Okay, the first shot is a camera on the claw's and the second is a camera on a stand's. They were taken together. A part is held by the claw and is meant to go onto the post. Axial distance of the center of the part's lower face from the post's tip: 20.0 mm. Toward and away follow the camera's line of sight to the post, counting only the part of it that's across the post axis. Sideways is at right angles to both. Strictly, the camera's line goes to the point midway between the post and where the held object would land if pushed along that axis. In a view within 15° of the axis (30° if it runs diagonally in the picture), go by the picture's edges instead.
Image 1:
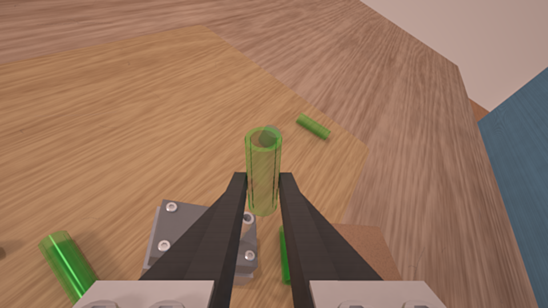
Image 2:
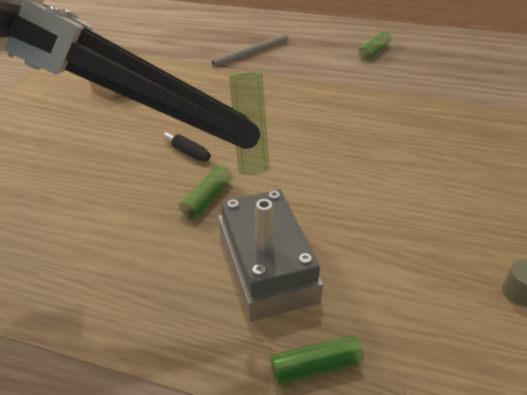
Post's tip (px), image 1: x=247, y=217
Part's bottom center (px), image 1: x=262, y=204
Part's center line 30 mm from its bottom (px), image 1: x=263, y=157
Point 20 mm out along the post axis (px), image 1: x=263, y=196
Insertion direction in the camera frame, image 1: [-0.41, 0.63, 0.66]
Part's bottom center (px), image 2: x=254, y=170
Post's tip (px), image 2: x=264, y=204
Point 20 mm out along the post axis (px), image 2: x=263, y=169
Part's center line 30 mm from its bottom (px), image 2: x=247, y=98
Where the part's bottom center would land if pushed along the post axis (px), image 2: x=255, y=205
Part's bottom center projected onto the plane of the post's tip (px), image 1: x=246, y=225
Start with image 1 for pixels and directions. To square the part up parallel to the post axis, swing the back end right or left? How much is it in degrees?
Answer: Right, 20 deg
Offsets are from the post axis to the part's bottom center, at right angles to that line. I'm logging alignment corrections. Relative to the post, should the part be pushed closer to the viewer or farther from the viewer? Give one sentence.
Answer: It should be pushed farther from the viewer.
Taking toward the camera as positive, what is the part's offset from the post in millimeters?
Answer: 3.6 mm
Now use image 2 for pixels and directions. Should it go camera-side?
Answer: No.
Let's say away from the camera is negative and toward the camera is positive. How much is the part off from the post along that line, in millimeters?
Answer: +0.8 mm
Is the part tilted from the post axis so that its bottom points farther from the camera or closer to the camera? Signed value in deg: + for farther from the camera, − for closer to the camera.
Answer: -23
